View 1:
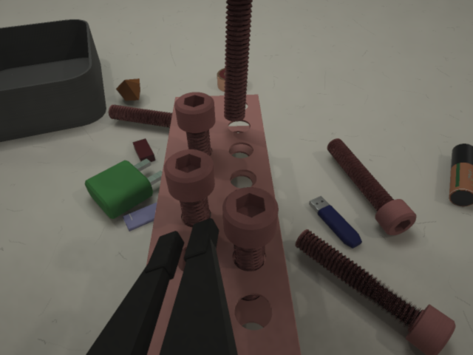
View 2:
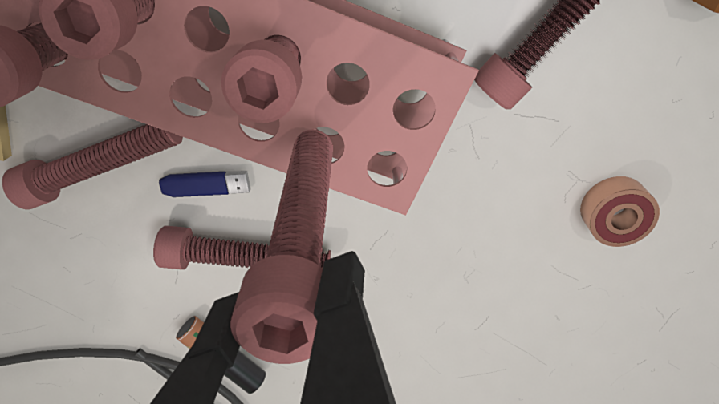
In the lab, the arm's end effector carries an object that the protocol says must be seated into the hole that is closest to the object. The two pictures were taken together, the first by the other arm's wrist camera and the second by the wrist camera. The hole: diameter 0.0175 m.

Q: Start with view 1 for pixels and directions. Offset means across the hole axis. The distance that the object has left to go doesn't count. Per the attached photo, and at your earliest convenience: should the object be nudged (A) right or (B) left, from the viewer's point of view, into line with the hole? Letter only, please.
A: A

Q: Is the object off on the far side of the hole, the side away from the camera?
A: No

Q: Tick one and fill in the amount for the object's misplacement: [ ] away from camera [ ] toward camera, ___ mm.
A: Toward camera, 5 mm

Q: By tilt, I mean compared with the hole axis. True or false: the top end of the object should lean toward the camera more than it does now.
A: True

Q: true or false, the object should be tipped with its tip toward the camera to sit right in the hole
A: false

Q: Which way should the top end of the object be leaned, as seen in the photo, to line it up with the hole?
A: Left

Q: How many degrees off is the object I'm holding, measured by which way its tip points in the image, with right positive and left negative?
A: -3°

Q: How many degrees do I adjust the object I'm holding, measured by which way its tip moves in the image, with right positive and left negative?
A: 3°
